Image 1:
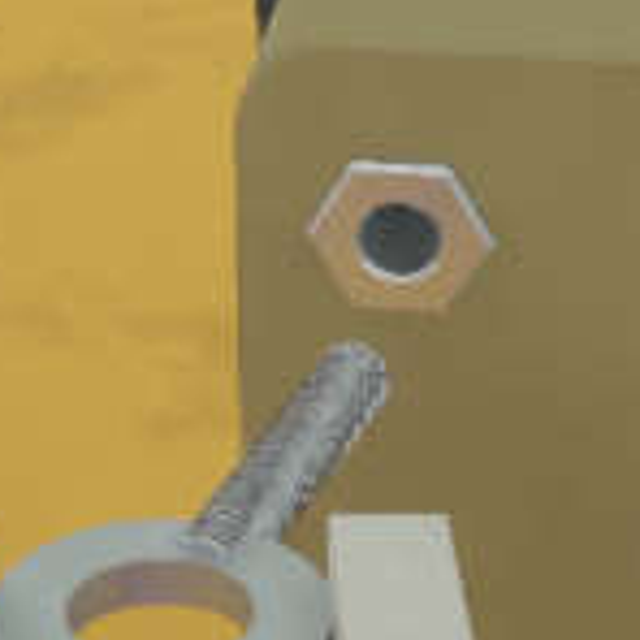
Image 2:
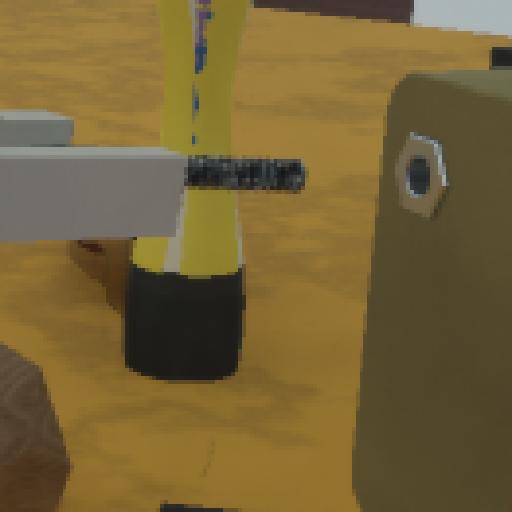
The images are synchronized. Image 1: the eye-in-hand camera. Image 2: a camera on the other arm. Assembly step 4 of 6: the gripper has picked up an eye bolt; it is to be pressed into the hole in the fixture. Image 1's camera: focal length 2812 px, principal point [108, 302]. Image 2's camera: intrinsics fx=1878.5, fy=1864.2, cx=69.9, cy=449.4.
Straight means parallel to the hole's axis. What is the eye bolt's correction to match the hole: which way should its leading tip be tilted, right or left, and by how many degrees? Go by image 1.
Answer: Left, 12 degrees
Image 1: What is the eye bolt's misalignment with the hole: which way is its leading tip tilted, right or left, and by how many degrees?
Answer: Right, 12 degrees
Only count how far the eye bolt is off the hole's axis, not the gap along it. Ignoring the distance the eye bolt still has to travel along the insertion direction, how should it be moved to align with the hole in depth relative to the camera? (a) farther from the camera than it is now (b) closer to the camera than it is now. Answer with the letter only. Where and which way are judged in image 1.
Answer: a
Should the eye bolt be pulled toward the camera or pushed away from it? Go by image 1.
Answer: pushed
